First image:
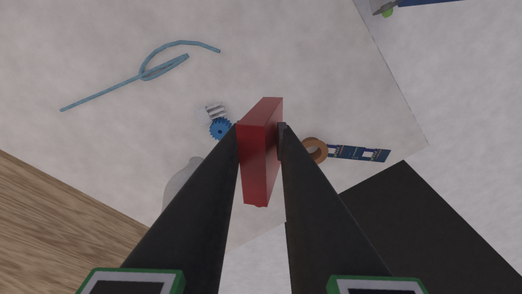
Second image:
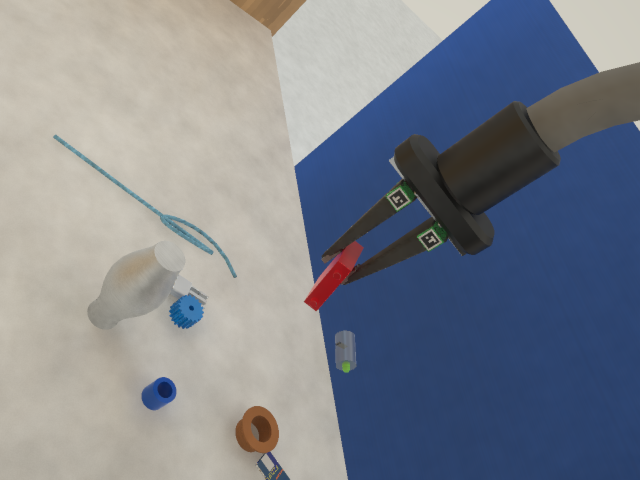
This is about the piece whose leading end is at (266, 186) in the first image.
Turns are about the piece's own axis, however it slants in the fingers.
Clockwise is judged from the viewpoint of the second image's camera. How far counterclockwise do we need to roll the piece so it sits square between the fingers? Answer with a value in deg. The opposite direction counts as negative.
-14

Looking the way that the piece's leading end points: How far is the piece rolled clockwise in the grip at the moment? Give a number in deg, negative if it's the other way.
14

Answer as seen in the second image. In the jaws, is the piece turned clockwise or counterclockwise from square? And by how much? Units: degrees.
counterclockwise, 14 deg

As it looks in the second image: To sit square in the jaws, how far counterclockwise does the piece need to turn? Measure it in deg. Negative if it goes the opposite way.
-14
